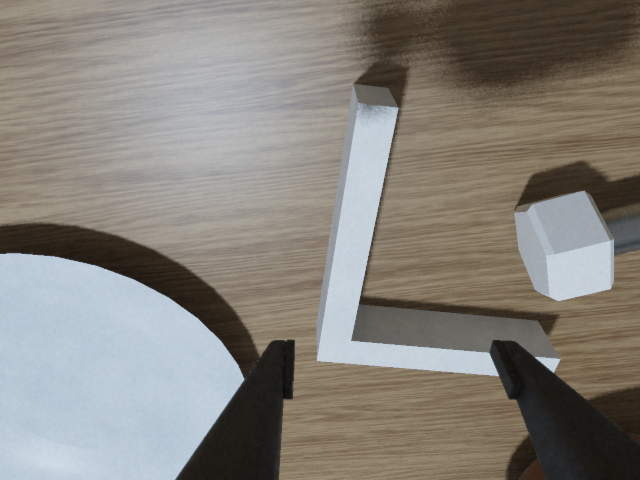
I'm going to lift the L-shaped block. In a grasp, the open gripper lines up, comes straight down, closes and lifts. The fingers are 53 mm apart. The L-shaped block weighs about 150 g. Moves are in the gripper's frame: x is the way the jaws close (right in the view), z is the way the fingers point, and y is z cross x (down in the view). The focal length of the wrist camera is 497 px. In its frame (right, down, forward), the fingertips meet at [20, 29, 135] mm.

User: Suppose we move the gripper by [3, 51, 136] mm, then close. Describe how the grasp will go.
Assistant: It's held firmly, and lifts cleanly.

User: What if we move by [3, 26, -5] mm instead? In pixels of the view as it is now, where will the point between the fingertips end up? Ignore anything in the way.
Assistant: [399, 424]

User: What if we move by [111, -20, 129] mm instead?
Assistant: [592, 127]

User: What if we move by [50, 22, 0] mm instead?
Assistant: [557, 401]

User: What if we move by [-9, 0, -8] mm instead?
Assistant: [361, 366]

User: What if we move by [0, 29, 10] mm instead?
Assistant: [380, 392]

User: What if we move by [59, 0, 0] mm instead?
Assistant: [610, 346]
